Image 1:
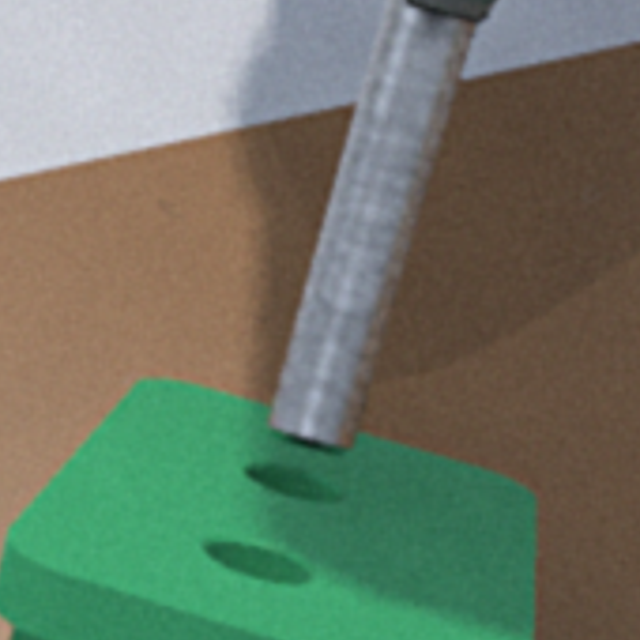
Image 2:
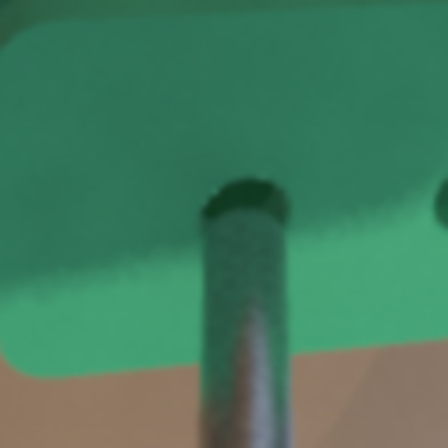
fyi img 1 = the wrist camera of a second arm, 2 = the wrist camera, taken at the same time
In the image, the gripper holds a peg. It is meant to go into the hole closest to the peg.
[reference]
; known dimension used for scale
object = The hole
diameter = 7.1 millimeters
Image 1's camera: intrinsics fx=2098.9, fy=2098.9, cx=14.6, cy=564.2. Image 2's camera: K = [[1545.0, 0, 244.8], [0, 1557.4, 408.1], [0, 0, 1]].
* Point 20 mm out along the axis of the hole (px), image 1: [372, 218]
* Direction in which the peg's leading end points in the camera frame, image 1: [-0.26, 0.96, 0.11]
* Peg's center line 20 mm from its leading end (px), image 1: [383, 179]
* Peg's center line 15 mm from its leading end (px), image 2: [245, 366]
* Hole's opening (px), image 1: [293, 482]
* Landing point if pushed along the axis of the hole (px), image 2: [237, 217]

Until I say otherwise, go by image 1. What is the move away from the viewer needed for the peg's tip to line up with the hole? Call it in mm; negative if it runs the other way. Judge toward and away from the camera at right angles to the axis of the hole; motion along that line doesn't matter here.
-0.6

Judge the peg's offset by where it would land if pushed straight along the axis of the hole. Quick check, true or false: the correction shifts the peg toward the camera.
True
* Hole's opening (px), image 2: [245, 217]

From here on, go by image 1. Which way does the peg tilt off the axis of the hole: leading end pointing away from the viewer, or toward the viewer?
Toward

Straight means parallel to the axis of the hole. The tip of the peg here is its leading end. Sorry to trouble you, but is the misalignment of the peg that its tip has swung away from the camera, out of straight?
No
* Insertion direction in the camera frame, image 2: [-0.24, -0.67, 0.70]
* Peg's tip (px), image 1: [306, 447]
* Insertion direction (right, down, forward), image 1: [-0.23, 0.91, 0.34]
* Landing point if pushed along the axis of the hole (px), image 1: [296, 480]
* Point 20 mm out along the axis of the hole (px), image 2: [313, 385]
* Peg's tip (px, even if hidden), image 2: [245, 236]
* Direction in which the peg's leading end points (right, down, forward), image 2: [0.00, -0.69, 0.72]

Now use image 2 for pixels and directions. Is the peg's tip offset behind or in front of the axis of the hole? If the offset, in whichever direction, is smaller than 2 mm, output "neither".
neither

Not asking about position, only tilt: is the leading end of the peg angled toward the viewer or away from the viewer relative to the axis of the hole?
Away

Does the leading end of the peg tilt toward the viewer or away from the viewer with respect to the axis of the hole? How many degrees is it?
4° away
